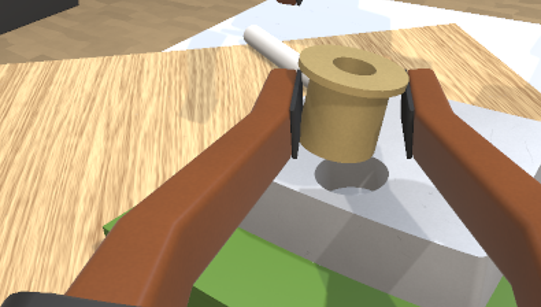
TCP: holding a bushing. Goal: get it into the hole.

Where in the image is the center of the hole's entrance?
(351, 173)

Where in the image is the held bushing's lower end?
(336, 142)

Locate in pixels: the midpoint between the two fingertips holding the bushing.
(351, 92)

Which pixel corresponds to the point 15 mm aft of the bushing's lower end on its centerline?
(348, 93)

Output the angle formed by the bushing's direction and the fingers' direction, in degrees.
94

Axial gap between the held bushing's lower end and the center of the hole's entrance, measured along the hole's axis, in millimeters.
16.7 mm

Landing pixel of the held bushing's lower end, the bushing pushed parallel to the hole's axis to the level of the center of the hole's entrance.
(337, 191)

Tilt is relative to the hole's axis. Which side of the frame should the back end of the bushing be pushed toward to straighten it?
Left

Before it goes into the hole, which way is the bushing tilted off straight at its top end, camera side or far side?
Far side

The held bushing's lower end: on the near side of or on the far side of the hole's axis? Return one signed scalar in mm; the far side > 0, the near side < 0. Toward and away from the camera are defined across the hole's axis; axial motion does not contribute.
-9.0

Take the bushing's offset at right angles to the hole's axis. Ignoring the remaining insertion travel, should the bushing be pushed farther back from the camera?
Yes.
